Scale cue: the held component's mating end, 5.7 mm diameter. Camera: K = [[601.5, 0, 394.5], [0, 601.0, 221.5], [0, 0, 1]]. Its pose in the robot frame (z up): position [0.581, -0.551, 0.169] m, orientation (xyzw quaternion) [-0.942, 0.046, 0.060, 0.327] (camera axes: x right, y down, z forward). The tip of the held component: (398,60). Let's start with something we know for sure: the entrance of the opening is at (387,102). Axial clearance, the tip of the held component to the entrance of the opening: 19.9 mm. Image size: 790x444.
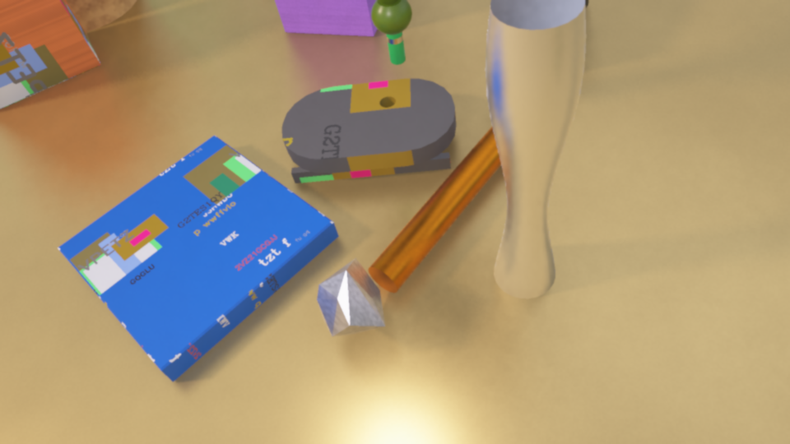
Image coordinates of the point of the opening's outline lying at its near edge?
(388,107)
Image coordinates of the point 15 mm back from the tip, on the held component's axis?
(393,24)
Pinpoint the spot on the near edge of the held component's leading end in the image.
(399,64)
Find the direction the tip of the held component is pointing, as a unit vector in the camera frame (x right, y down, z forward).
[0.12, 0.62, 0.78]
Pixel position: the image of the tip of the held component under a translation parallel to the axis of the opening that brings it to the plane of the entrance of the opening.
(405,101)
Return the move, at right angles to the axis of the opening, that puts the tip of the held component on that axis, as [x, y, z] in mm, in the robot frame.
[-6.9, 1.4, 0.0]
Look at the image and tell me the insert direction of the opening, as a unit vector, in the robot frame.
[0.00, 0.00, -1.00]
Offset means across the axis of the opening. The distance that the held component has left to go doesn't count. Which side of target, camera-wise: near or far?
Near.
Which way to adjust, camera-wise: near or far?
Far.
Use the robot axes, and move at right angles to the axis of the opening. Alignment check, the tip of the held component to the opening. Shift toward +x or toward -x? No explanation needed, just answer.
-x
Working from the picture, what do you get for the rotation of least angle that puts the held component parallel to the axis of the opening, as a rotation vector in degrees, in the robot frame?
[0, -1, 0]
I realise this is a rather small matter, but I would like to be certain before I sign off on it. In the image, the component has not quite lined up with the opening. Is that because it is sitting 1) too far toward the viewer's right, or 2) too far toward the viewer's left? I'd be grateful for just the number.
1
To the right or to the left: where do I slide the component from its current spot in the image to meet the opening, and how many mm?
To the left, 7 mm
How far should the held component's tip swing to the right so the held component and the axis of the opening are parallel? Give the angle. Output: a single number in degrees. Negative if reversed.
+1
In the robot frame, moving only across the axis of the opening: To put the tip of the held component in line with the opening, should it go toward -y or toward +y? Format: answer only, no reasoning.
+y
